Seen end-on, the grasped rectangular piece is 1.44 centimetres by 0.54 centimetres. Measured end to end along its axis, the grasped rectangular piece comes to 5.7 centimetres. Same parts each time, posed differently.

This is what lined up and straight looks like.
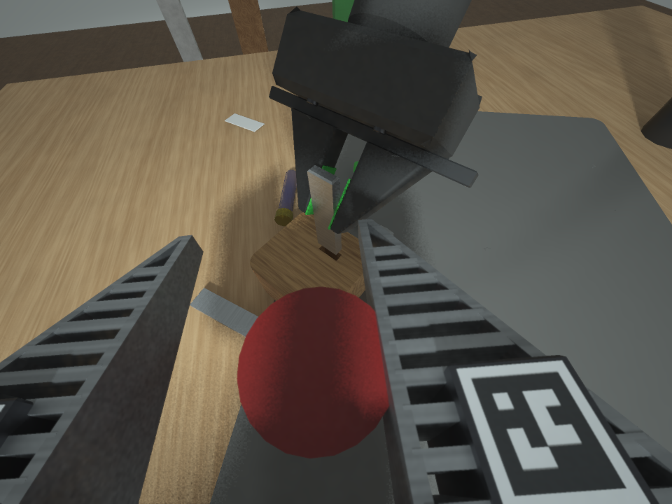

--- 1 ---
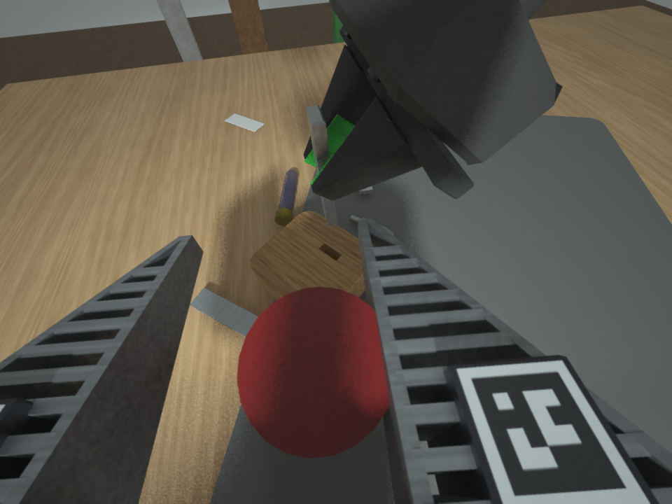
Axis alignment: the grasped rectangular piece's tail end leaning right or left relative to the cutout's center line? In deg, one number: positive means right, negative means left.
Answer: -3

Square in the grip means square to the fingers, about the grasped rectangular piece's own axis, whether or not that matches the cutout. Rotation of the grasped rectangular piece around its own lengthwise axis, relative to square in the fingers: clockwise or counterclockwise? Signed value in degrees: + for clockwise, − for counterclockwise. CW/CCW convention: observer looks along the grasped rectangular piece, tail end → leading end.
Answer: 0

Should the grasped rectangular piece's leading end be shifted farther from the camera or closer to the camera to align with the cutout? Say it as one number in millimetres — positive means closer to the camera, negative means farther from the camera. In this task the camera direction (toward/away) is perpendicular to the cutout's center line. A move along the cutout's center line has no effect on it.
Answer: 4.6

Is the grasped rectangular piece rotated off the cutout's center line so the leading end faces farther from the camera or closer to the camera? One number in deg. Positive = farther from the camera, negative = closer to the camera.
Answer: -3
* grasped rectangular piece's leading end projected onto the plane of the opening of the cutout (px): (332, 245)
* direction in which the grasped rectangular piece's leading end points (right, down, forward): [0.08, 0.59, 0.81]
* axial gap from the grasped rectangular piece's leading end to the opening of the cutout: 28.0 mm

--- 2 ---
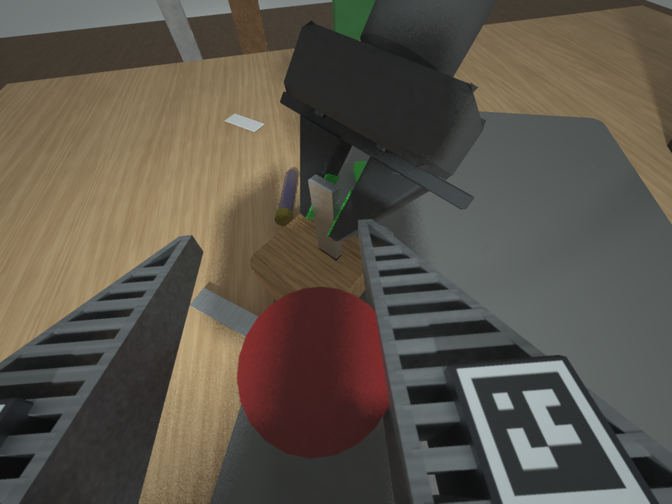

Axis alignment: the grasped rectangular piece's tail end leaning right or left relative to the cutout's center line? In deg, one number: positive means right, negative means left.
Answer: 0

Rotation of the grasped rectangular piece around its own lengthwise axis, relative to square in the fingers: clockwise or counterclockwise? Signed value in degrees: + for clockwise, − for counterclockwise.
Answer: -5

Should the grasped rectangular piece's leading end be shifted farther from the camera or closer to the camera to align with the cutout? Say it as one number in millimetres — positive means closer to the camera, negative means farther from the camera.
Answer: 0.1

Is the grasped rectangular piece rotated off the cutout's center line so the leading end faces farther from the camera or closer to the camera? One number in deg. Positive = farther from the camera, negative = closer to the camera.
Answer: 0
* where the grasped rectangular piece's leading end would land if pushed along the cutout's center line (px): (330, 251)
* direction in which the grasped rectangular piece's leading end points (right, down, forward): [0.04, 0.55, 0.84]
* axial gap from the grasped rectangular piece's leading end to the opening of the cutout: 0.7 mm

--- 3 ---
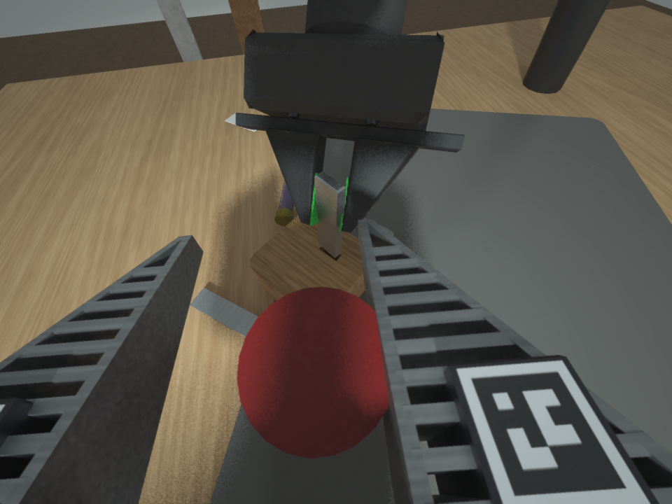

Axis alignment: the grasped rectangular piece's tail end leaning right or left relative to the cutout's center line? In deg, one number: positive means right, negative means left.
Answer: 3

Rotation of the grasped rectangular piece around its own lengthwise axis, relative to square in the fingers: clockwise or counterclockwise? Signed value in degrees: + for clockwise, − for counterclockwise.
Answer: 27

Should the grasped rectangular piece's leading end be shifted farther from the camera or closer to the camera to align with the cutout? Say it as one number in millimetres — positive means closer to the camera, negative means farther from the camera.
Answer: -0.1

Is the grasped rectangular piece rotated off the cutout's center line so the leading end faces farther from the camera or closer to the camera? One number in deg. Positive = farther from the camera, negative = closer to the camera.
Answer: 2
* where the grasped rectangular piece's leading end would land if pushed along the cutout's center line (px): (330, 251)
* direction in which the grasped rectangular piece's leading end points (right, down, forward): [-0.02, 0.52, 0.86]
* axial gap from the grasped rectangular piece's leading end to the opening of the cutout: 3.3 mm
